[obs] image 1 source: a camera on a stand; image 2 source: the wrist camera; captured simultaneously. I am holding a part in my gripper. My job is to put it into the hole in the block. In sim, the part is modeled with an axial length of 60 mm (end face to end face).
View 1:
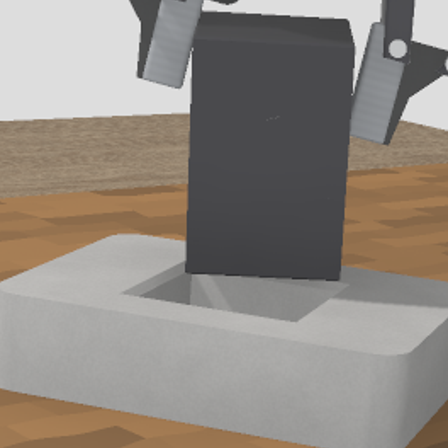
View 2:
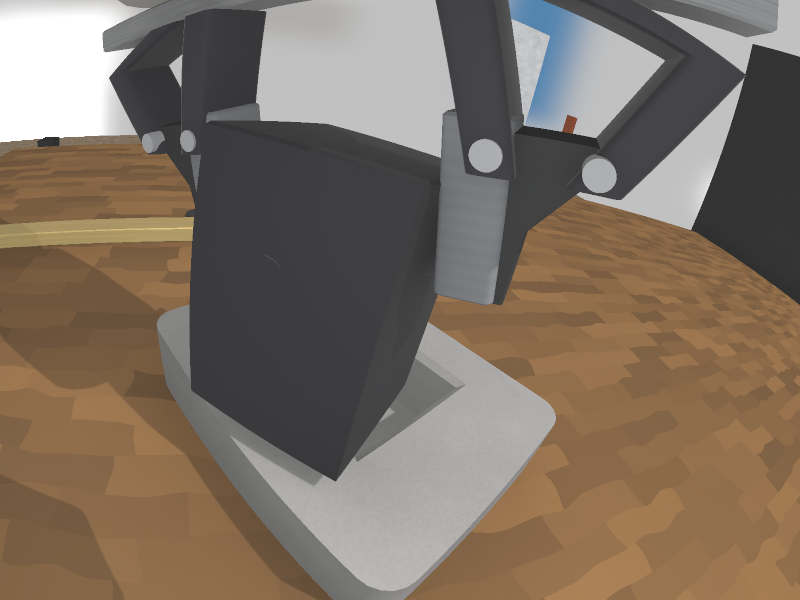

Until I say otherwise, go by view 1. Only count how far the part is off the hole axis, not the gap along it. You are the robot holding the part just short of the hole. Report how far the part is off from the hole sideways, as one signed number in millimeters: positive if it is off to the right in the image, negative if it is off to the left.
+5.7 mm
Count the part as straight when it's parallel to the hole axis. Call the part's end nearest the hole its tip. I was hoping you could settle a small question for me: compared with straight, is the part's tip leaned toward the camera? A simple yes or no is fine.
No
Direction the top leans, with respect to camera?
Toward the camera.
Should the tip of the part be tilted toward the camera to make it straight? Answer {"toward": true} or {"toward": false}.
{"toward": true}
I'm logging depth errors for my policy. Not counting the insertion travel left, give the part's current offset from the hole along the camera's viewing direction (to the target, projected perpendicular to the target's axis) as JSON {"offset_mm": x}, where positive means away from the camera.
{"offset_mm": 20.9}
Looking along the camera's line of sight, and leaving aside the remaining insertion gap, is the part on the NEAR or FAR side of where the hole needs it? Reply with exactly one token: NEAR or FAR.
FAR
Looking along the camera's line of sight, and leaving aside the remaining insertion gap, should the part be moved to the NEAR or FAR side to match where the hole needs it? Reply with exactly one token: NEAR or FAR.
NEAR
